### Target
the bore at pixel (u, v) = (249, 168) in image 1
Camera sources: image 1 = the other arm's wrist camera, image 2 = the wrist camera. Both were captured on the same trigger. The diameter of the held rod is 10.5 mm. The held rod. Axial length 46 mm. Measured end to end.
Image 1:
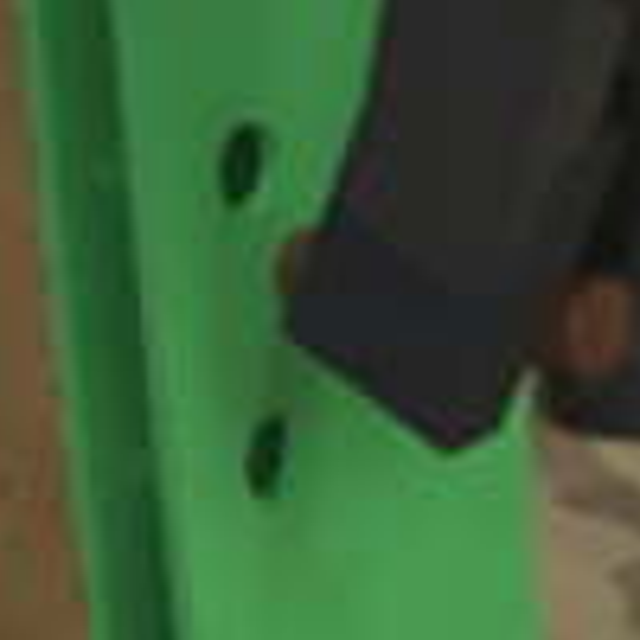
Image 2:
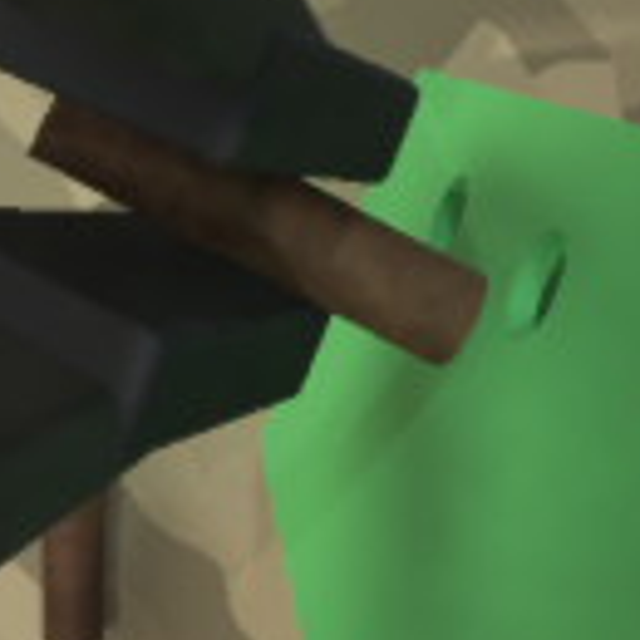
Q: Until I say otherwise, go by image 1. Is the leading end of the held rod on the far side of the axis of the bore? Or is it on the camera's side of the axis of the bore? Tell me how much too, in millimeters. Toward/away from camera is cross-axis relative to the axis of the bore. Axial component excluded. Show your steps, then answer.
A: Image 1: tip at [306, 268], bore at [249, 168]
Image 2: tip at [458, 320], bore at [535, 285]
Let g be the gap along the axis, d the offset away from image 1's camera, and s the offset downward in image 1
s ≈ 10.7 mm
In image 1 it looks 8.0 mm out along the axis: 0.75 g + 0.67 d - 0.01 s = 8.0
In image 2 it looks 6.2 mm across the axis (down is positive): 0.91 d - 0.4 s = 6.2
Solving: g = 0.5 mm, d = 11.5 mm
Answer: 11.5 mm to the far side

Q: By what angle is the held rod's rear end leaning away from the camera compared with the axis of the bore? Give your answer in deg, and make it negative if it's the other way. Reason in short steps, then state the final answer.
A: Tip at [306, 268]
30 mm back along its center line: [494, 305]
If it were straight, that would be at [511, 296]
The difference has a component of 15.1 px towards the camera
At about 5.4 px/mm, that's 15.1 / 5.4 = 2.8 mm
Its rear end leans asin(2.8 / 30) = 5° that way, so its tip points away from the camera
Answer: -5

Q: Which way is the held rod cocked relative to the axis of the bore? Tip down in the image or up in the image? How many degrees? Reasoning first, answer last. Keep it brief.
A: Tip at [306, 268]
30 mm back along its center line: [494, 305]
If it were straight, that would be at [511, 296]
The difference has a component of 10.1 px down in the image
At about 9.04 px/mm, that's 10.1 / 9.04 = 1.1 mm
Its rear end leans asin(1.1 / 30) = 2° that way, so its tip points up in the image
Answer: 2 degrees up

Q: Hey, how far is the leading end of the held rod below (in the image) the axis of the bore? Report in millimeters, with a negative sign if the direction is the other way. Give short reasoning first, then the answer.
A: Tip at [306, 268], bore at [249, 168]
Gap along the axis ≈ 0.7 mm
Pushed straight in, it lands at [302, 268]
Its miss has a component of 92.9 px down in the image
Scale that way ≈ 8.65 px/mm
Offset = 92.9 / 8.65 = 10.7 mm
Answer: 10.7
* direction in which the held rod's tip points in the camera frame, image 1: [-0.77, -0.26, 0.58]
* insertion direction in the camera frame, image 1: [-0.83, -0.22, 0.51]
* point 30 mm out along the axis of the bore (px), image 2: [225, 159]
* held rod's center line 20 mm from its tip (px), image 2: [285, 230]
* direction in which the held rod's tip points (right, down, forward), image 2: [0.87, 0.46, 0.15]
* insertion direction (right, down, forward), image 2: [0.92, 0.37, 0.14]
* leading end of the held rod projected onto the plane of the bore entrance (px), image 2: [464, 322]

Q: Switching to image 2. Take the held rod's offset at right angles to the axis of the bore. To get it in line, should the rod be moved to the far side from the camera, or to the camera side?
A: To the camera side, 14.7 mm.

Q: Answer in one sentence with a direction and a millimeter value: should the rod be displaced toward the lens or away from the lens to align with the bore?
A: It should be displaced 14.7 mm toward the lens.

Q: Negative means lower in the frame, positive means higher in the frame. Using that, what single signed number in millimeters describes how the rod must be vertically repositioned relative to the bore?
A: +5.8 mm
